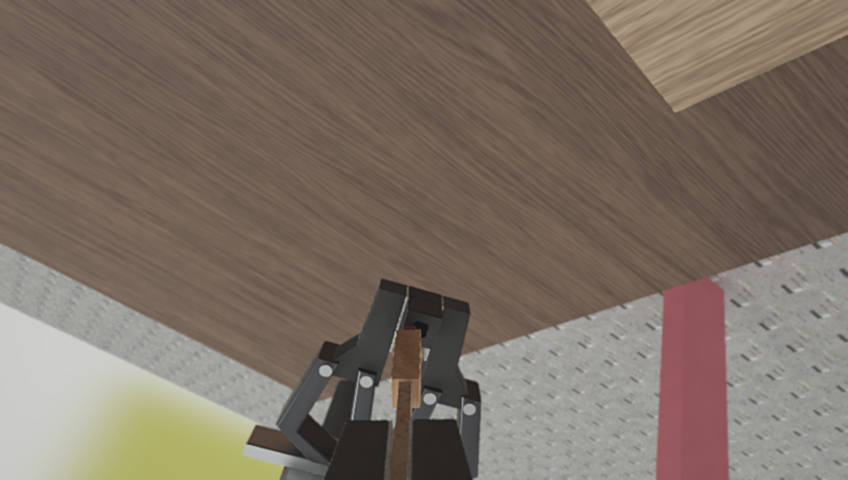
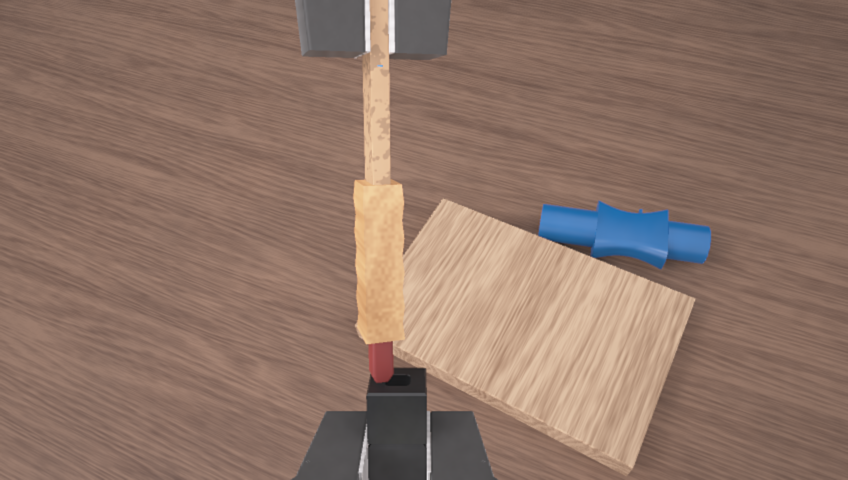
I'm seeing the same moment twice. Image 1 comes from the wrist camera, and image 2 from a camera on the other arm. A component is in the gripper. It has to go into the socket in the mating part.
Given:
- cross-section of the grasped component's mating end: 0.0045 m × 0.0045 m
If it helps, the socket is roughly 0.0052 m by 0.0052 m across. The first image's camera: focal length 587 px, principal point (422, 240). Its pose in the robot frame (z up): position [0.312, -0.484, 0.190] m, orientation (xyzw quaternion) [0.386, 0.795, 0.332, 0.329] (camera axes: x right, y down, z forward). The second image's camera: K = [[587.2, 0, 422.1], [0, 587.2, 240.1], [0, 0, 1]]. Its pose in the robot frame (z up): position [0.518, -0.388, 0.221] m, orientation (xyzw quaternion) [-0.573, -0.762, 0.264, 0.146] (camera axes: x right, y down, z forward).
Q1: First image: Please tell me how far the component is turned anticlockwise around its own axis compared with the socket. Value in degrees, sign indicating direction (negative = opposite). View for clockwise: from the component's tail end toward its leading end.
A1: 17
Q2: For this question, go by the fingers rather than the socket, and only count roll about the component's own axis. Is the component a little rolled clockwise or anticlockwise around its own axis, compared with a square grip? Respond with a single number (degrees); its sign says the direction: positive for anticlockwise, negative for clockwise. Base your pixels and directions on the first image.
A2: 0
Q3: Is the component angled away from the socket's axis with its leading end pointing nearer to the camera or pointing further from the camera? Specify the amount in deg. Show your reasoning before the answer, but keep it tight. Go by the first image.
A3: If it were straight, the component would be seen about 24° from end-on
It's seen about 24° from end-on
Its tail end leans 24 - 24 = 0°
So: 0 deg
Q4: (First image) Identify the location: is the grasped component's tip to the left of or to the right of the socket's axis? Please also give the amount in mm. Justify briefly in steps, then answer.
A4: Leading end at (409, 330), socket at (420, 329)
Gap along the axis ≈ 0.6 mm
Pushed straight in, it lands at (409, 329)
Its miss has a component of 10.5 px to the left
Scale that way ≈ 2.98 px/mm
Offset = 10.5 / 2.98 = 3.5 mm
So: Left, 3.5 mm
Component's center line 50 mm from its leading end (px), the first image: (404, 411)
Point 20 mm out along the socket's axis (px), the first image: (419, 356)
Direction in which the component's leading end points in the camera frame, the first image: [0.00, -0.26, 0.97]
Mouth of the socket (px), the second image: (397, 379)
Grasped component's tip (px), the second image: (381, 379)
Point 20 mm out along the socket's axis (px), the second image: (396, 289)
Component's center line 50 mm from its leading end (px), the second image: (376, 137)
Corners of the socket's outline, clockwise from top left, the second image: (386, 374), (410, 374), (409, 385), (384, 385)
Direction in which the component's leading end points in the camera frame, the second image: [0.00, 0.97, 0.24]
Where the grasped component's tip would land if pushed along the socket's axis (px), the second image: (381, 381)
